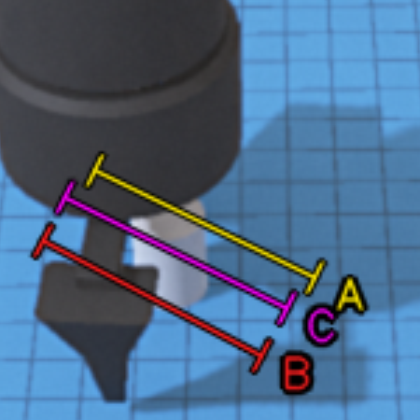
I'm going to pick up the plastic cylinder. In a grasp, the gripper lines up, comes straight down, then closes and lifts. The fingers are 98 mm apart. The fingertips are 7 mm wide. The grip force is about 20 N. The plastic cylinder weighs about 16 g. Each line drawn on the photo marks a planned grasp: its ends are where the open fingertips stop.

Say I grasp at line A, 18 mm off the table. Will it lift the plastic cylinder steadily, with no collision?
No.
